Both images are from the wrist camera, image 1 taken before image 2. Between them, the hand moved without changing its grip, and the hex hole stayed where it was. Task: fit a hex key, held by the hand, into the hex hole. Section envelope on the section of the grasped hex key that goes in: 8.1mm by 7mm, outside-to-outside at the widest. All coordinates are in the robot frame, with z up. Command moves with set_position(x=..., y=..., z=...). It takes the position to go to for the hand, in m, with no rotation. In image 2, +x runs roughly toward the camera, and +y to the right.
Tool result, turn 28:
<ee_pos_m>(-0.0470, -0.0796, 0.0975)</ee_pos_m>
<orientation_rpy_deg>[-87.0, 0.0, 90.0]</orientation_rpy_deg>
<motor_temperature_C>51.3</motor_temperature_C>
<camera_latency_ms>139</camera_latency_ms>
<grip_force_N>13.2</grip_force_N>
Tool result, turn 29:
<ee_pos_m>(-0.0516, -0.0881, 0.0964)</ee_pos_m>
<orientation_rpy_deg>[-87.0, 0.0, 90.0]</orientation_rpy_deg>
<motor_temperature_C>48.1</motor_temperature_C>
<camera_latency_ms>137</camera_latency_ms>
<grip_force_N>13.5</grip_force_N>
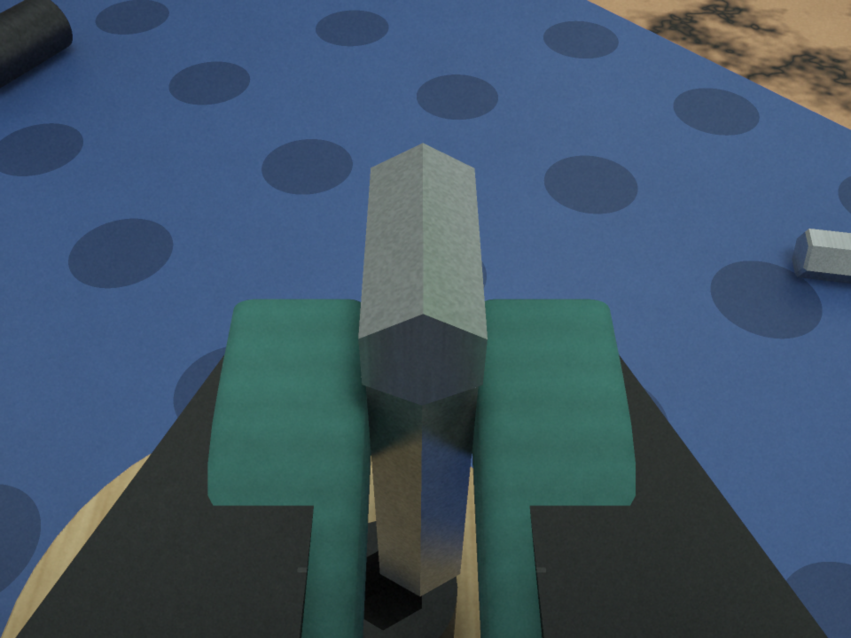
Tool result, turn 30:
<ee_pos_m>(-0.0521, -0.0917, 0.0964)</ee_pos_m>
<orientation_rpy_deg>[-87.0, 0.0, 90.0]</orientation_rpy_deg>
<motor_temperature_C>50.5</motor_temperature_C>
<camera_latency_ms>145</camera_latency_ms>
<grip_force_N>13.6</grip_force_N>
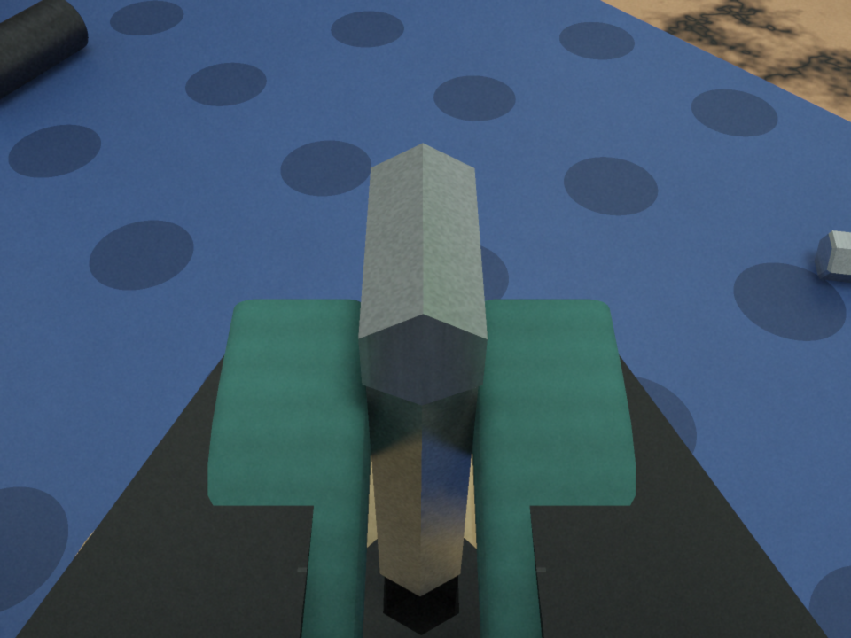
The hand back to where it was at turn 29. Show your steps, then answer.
Now at (-0.0521, -0.0917, 0.0964)
Move by (0.0005, 0.0036, 0.0000)
x: -0.0521 + 0.0005 = -0.0516
y: -0.0917 + 0.0036 = -0.0881
z: 0.0964 + 0.0000 = 0.0964
Final answer: set_position(x=-0.0516, y=-0.0881, z=0.0964)
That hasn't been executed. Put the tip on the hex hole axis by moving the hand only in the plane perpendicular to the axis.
set_position(x=-0.0522, y=-0.0916, z=0.0964)
